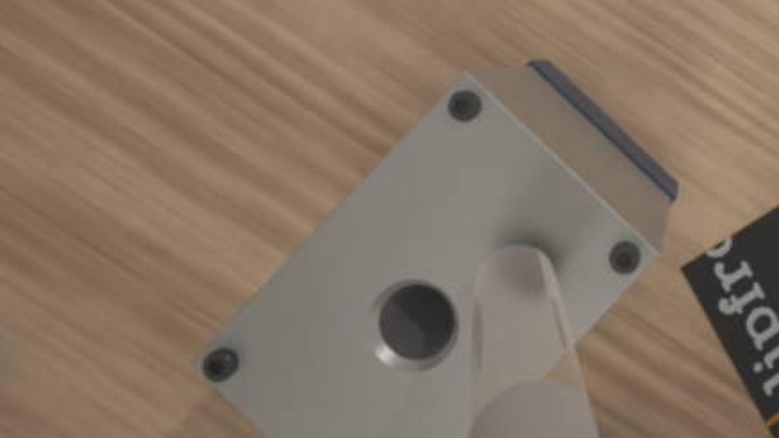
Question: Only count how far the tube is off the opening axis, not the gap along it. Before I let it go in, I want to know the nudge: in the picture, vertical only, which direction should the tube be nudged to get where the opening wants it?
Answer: Down
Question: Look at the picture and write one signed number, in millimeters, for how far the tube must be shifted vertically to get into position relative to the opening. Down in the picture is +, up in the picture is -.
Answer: +11.5 mm
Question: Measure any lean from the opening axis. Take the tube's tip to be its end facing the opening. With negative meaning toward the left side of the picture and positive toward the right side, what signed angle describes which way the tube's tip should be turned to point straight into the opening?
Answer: +19°
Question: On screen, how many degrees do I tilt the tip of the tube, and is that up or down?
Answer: 2°, down
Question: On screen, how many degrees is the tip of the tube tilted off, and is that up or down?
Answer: 2°, up
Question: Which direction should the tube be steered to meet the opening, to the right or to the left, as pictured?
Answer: It should be steered to the left.
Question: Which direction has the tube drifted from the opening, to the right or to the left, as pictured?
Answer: It has drifted to the right.
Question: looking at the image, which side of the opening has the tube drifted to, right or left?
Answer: right
